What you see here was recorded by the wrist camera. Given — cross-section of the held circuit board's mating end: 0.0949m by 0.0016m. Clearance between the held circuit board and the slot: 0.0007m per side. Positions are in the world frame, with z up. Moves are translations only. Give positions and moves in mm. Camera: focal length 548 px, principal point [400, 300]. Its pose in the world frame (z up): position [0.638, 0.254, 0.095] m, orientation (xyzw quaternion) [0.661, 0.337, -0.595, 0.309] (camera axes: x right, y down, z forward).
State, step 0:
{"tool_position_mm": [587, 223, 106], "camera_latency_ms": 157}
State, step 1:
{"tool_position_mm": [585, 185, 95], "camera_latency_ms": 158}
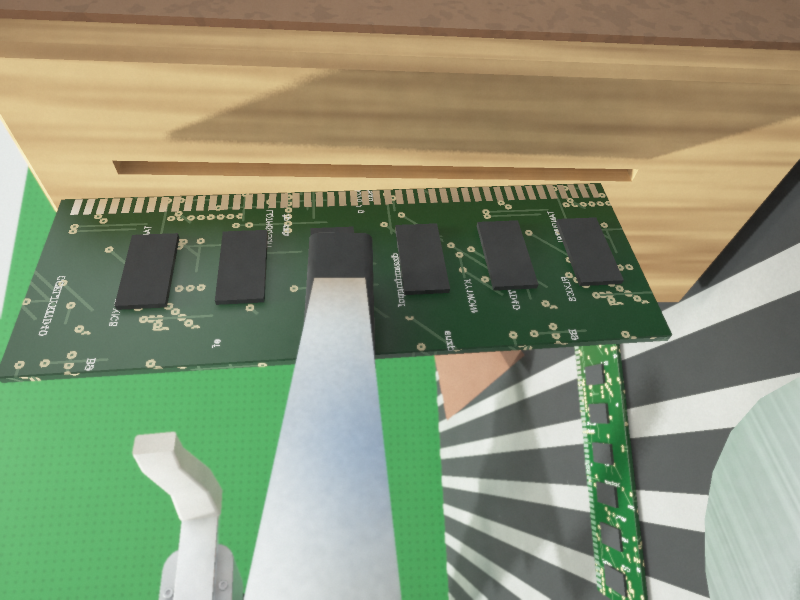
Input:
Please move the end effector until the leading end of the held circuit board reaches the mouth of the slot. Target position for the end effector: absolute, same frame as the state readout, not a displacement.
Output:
[580, 185, 87]
